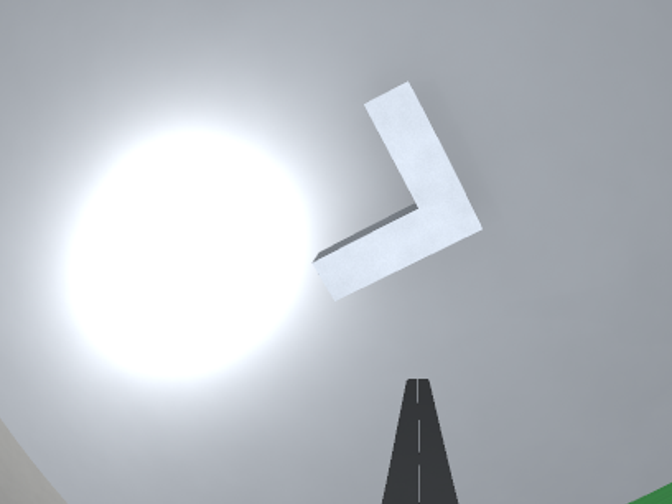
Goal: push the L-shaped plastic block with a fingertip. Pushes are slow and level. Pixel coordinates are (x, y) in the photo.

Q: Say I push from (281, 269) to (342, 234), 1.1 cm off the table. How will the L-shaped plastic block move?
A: It slides along with almost no turn.
